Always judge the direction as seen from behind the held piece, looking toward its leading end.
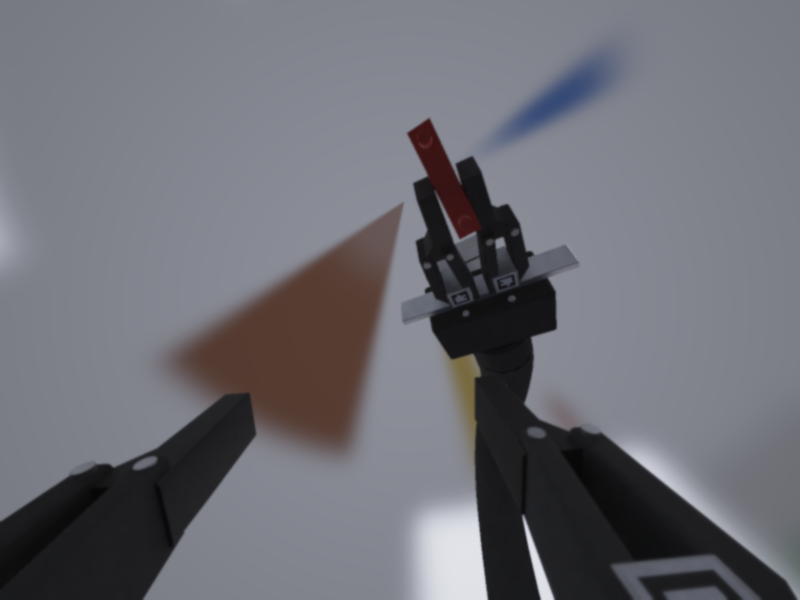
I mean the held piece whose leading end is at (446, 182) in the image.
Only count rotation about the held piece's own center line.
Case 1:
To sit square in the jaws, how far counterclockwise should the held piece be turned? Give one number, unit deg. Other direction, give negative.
6.8

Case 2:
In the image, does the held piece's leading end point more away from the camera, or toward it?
Toward
